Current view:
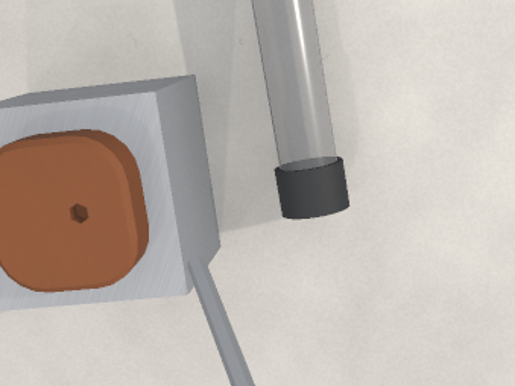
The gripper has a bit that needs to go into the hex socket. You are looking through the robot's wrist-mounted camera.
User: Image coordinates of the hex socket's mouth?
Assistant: (78, 213)
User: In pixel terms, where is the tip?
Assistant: (195, 262)
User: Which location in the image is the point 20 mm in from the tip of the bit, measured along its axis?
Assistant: (223, 334)
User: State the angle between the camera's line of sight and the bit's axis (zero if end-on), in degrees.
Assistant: 39
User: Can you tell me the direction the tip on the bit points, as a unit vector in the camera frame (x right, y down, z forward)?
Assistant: [-0.32, -0.61, 0.73]
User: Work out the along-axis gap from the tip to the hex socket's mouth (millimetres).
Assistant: 26
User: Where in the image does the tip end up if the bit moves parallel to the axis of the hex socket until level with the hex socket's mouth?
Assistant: (221, 227)
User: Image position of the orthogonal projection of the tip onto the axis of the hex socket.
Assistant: (33, 246)
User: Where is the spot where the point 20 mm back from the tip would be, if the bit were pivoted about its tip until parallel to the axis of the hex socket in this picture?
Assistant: (170, 297)
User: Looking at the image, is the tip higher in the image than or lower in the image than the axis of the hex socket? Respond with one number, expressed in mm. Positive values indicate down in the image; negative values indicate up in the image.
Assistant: 2
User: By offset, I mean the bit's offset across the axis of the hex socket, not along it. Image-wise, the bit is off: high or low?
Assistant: Low
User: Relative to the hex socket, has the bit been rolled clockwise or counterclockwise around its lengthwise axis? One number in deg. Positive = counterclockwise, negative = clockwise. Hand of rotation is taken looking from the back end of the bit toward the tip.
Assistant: -16
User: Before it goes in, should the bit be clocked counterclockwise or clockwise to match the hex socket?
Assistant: counterclockwise
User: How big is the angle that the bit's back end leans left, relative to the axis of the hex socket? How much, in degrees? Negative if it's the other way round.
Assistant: -23
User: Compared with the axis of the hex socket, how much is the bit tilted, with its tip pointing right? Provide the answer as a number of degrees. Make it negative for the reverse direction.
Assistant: -23
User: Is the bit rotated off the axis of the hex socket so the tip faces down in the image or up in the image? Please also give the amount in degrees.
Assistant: 21 deg up
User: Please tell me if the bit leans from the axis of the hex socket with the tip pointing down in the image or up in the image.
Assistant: Up
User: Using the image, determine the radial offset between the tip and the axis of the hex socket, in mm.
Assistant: 30
